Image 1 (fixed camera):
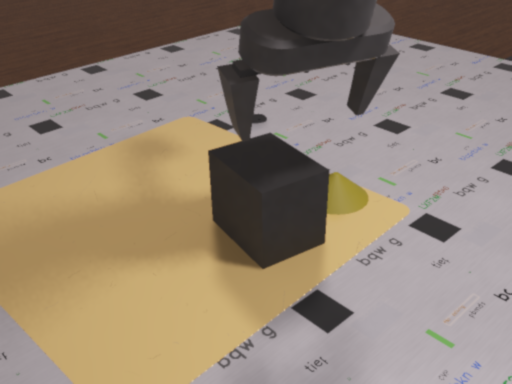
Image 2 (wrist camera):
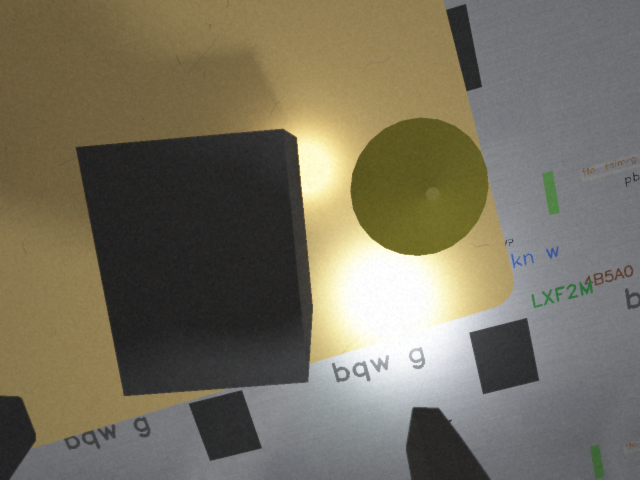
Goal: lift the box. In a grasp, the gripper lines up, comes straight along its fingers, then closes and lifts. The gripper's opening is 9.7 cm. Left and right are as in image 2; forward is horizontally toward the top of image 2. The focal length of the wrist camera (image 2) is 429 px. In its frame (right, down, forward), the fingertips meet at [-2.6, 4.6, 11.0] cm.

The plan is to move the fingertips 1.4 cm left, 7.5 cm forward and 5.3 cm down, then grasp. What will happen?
It's held firmly, and lifts cleanly.
